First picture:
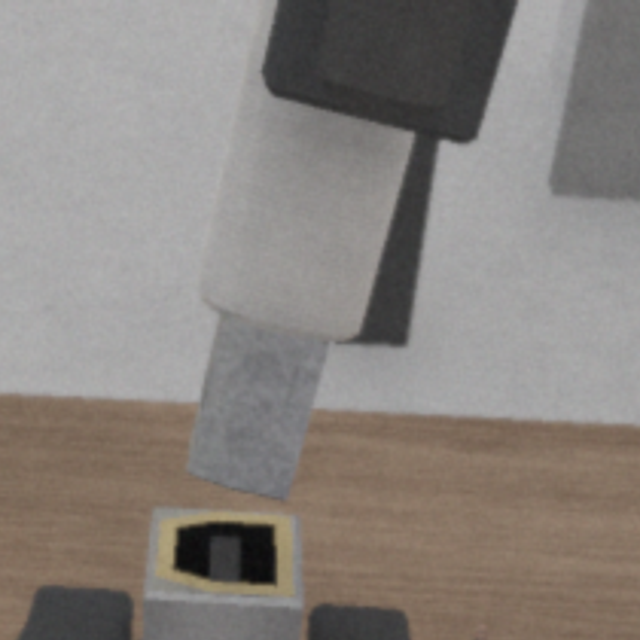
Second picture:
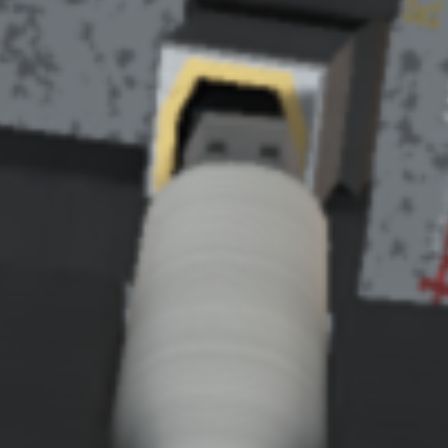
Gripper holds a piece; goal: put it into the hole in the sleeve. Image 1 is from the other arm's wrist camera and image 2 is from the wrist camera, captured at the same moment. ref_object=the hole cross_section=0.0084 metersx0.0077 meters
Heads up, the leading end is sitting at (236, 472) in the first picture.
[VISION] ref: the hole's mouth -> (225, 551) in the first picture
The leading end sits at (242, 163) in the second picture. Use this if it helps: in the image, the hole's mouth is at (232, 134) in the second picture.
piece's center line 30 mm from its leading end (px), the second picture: (222, 385)
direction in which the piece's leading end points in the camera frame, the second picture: [0.04, -0.53, 0.84]
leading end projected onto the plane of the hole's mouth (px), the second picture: (258, 144)
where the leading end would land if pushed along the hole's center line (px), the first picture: (231, 537)
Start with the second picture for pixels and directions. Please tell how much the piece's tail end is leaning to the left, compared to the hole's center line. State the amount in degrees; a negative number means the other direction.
-10
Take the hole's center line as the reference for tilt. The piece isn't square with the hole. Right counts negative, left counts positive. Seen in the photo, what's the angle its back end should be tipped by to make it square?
10°
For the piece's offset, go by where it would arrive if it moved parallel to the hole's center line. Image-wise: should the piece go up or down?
Up
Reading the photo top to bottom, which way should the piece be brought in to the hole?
Toward the top
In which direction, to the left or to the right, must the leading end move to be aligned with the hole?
left
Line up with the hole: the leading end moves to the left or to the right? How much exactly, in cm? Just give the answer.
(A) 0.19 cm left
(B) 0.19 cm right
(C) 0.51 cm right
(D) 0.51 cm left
A
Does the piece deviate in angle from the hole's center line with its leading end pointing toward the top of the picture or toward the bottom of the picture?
up
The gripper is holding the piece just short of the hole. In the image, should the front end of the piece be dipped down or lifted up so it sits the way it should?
down
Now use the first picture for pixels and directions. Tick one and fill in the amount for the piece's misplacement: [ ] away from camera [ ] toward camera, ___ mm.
Away from camera, 2.0 mm
